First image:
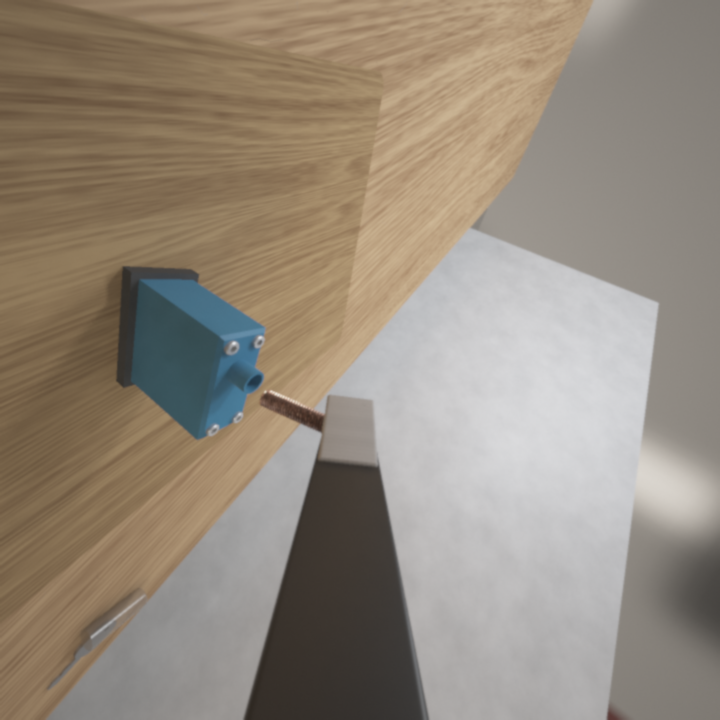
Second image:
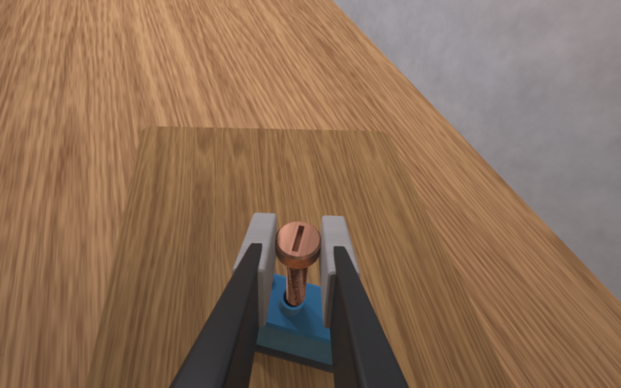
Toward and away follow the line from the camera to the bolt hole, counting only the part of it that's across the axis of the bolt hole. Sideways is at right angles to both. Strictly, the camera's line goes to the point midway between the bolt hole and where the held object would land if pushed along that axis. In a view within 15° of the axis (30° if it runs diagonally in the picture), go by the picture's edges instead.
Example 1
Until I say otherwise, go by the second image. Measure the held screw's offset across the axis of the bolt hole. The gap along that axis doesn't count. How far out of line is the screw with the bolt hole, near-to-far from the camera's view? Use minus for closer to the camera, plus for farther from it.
-2.7 mm
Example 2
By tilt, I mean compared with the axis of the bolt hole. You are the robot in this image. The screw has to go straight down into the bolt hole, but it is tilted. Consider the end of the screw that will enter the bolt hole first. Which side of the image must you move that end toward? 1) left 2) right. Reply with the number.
1
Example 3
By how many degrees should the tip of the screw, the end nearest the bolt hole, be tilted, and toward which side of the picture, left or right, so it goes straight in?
10° to the left
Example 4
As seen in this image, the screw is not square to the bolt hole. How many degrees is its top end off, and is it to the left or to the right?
10 degrees, to the left
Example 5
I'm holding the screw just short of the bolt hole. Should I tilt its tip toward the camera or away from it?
Away from the camera.
